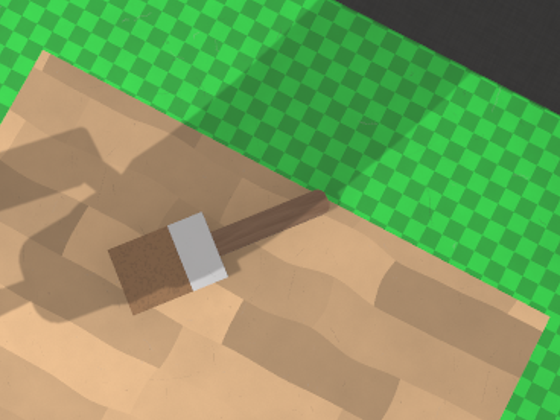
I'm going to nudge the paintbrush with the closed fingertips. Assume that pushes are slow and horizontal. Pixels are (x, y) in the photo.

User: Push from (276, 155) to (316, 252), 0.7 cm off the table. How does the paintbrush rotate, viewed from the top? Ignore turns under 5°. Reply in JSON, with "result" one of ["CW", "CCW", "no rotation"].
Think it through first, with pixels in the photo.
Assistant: In the photo, it goes mostly down.
The center of mass is at (205, 248).
The push's line passes right of the center of mass.
Pushing down, right of the center of mass, turns it clockwise.
Answer: {"result": "CW"}
